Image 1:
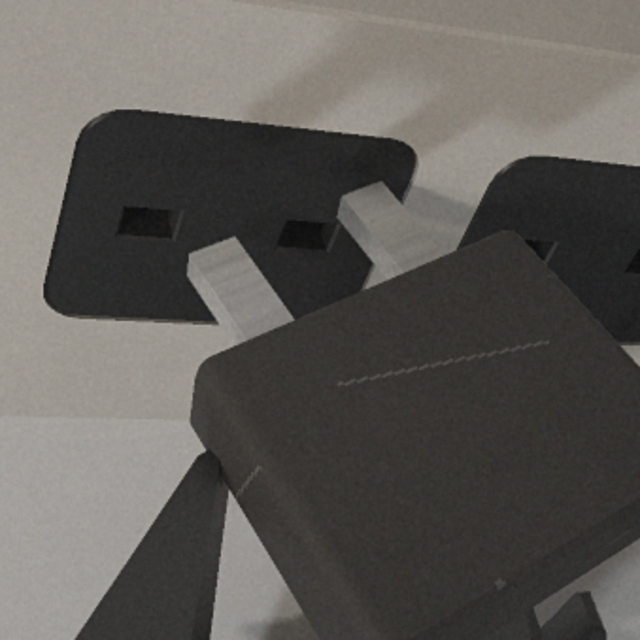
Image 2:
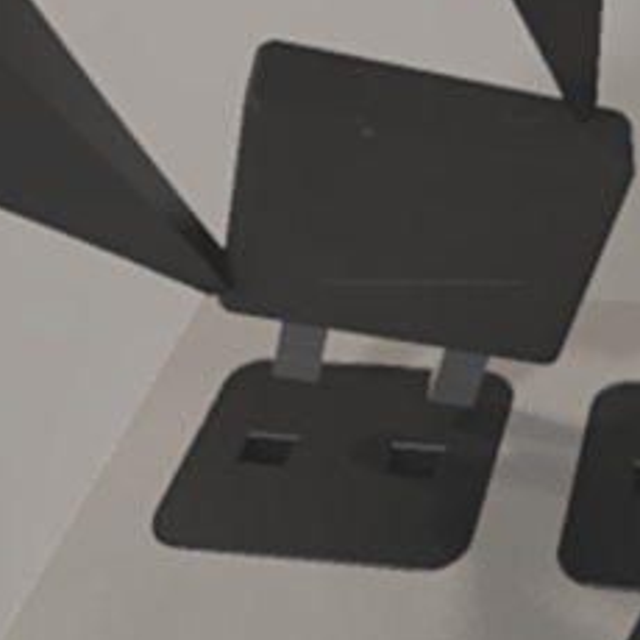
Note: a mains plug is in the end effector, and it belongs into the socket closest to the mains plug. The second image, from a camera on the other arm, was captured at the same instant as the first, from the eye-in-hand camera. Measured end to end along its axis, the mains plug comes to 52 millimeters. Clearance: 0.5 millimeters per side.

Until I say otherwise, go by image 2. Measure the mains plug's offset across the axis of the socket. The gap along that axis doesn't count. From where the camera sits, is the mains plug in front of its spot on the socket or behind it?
behind

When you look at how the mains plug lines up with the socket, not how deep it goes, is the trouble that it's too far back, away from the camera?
Yes

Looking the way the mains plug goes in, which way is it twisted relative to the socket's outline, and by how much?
Counterclockwise, 12°

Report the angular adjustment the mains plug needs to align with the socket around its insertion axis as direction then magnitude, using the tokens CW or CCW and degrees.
CW 12

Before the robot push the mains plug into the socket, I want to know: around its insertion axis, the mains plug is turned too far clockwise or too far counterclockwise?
Too far counterclockwise

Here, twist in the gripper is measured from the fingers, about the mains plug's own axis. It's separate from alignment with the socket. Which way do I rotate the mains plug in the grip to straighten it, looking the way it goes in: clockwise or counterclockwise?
counterclockwise

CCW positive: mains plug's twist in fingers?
-16°

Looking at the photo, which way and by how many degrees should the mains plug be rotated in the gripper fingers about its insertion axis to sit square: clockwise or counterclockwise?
counterclockwise, 16°

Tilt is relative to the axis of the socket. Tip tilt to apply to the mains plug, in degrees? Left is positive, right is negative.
-18°

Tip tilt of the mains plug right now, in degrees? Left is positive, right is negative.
+18°

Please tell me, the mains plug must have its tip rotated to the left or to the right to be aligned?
To the right.

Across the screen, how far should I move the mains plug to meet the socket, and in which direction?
7.5 mm to the left

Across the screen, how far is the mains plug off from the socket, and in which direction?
7.5 mm to the right

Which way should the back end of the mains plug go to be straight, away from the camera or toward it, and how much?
Away from the camera, 13 degrees.

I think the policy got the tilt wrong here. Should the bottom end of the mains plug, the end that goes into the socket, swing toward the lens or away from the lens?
toward
